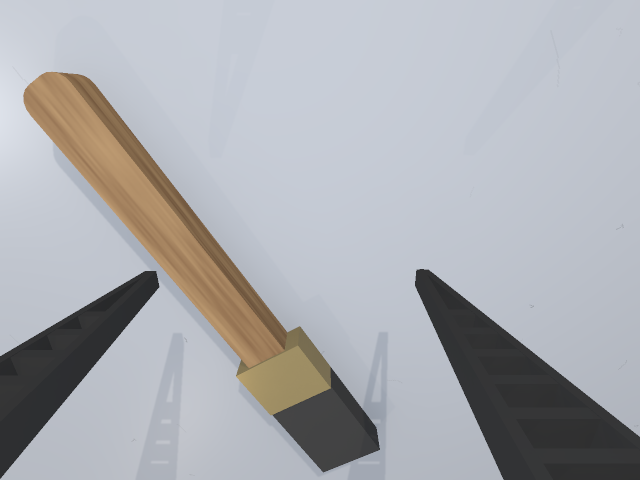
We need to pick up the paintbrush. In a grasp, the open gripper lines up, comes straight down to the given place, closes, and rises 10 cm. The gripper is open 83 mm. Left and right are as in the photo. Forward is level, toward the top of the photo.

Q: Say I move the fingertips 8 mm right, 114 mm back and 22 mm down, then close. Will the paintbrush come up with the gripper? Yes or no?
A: No

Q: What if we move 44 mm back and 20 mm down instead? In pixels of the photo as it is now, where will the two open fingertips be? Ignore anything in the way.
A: (196, 348) and (393, 347)
